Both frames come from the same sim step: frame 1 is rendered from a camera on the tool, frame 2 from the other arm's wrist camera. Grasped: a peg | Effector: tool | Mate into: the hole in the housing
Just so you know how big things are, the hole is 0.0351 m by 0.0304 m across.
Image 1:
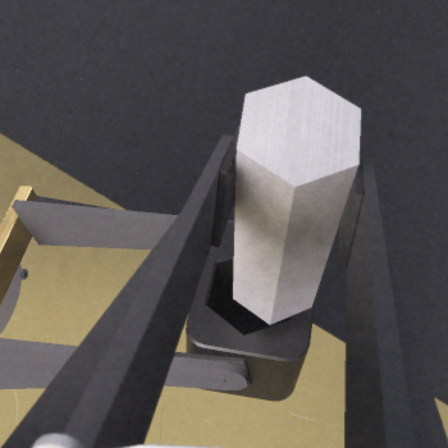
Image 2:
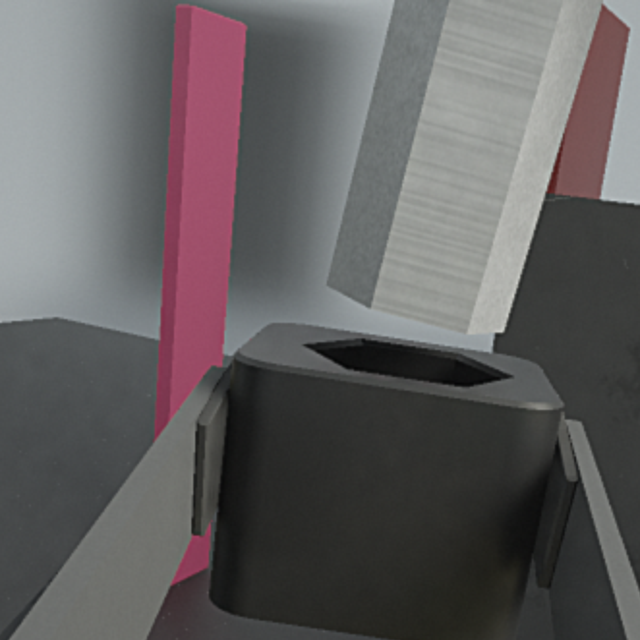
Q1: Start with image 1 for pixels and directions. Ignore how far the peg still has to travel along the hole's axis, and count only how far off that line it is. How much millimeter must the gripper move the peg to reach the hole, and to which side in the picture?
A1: 7.4 mm to the left
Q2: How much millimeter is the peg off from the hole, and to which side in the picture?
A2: 7.4 mm to the right
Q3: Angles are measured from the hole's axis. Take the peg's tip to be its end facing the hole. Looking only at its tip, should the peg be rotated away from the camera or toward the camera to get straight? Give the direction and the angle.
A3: Toward the camera, 6°
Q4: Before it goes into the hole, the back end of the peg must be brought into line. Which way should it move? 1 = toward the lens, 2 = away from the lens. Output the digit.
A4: 2
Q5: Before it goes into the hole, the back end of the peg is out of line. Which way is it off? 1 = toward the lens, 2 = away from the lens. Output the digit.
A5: 1
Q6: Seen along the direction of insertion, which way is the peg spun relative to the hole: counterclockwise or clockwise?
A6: It's spun counterclockwise.
